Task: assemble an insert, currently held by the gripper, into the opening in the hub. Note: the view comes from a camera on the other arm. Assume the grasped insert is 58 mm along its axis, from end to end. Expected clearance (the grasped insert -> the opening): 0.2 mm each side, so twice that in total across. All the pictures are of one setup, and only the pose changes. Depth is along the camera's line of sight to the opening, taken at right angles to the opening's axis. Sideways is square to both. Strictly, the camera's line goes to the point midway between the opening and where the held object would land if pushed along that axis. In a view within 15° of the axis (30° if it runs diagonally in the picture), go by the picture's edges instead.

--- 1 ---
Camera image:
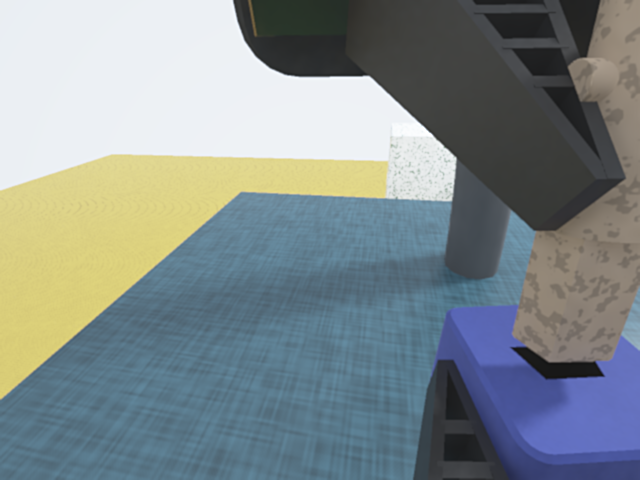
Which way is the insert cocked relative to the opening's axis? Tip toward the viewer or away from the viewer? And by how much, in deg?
Toward, 6 degrees
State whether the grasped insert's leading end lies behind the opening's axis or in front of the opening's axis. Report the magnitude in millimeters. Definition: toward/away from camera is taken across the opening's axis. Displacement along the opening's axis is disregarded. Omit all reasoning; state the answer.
In front, 2 mm
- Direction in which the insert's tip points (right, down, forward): [0.02, 0.94, 0.34]

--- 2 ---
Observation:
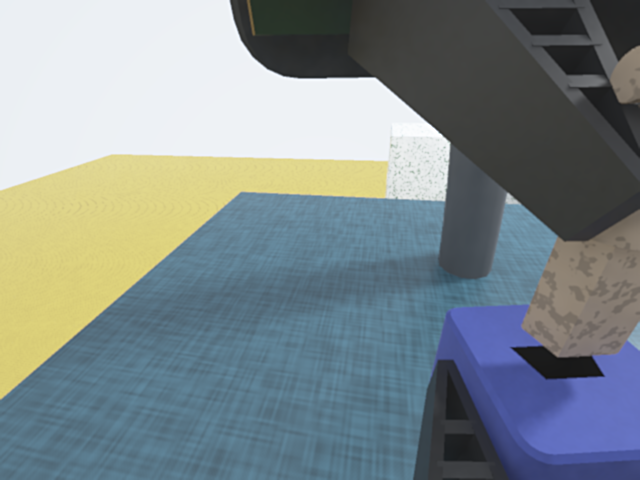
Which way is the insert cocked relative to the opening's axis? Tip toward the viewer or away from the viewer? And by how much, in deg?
0 degrees
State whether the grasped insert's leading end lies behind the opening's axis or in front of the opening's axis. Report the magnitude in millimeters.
0 mm
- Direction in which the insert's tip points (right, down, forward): [0.01, 0.87, 0.49]

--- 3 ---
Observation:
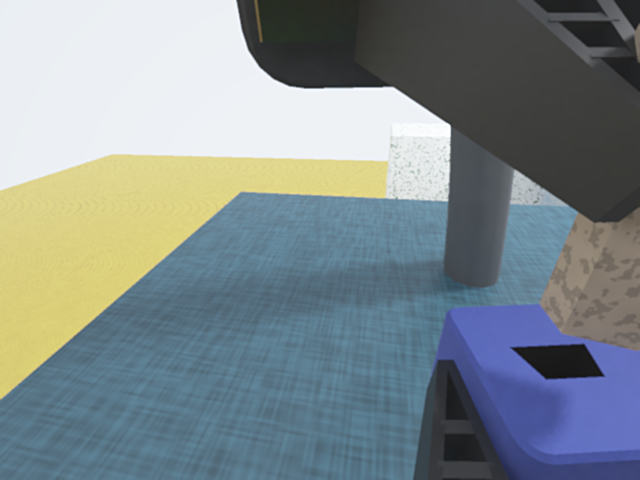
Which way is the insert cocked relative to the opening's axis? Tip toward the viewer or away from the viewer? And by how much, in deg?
0 degrees
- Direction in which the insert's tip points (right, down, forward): [0.01, 0.87, 0.49]

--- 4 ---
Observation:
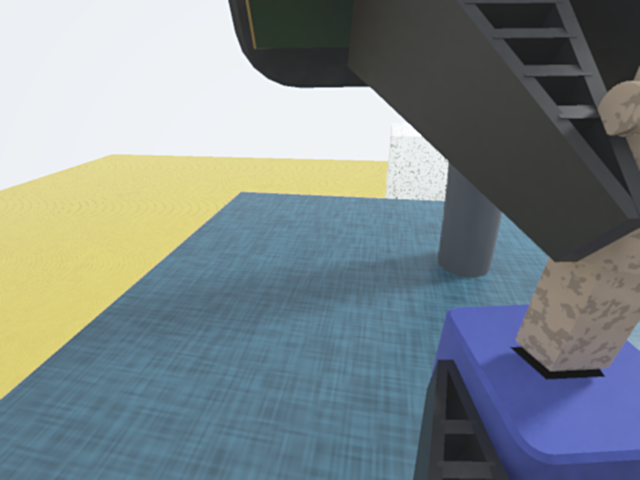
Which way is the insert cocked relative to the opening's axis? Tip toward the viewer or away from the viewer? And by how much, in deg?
0 degrees
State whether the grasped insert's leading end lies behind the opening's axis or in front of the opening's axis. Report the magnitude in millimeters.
0 mm
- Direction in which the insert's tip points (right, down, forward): [0.01, 0.87, 0.49]

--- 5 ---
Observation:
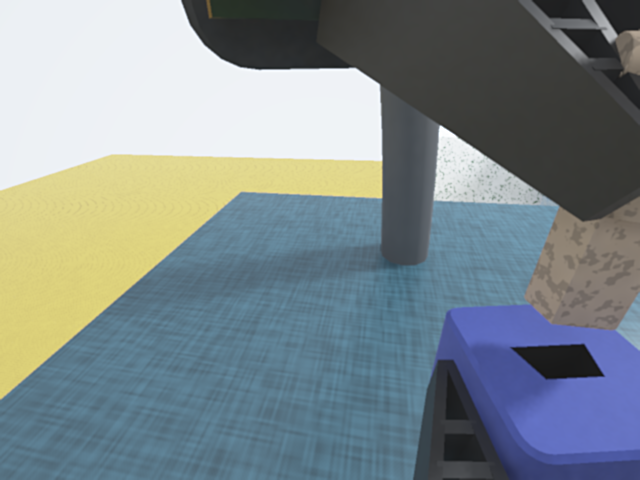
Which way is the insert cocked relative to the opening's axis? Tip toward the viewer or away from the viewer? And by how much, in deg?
0 degrees
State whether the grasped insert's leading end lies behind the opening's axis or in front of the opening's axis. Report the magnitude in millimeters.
Behind, 5 mm
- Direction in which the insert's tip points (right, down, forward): [0.01, 0.87, 0.49]

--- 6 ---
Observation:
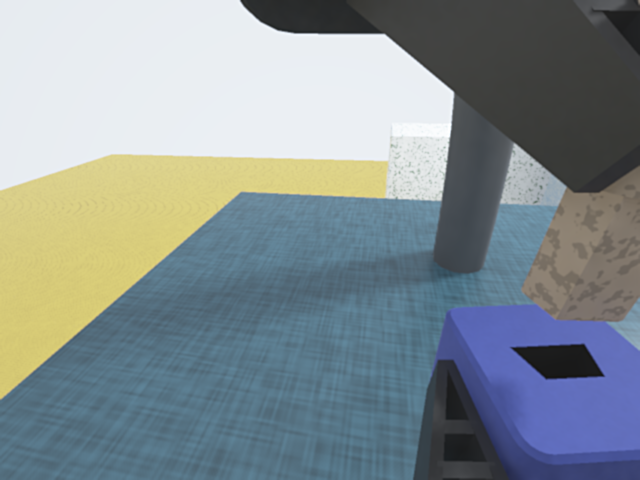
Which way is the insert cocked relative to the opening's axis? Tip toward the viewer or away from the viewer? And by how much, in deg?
Away, 1 degree
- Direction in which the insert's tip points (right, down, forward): [0.00, 0.85, 0.52]

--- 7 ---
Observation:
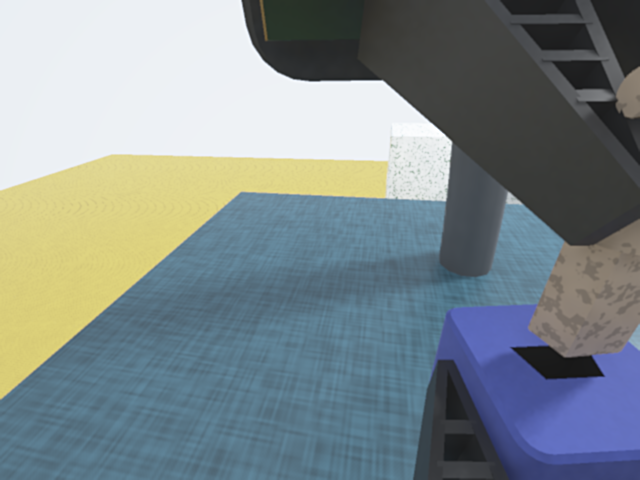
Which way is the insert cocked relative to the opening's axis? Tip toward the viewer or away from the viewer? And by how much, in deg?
0 degrees
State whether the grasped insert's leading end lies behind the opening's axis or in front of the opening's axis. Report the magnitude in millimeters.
Behind, 3 mm
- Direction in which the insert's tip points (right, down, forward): [0.01, 0.87, 0.49]

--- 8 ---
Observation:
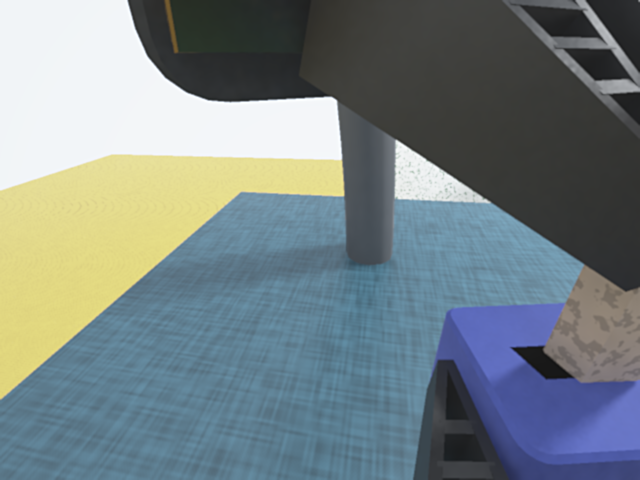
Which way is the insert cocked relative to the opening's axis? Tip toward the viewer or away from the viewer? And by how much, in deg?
0 degrees
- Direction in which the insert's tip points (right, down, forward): [0.01, 0.87, 0.49]
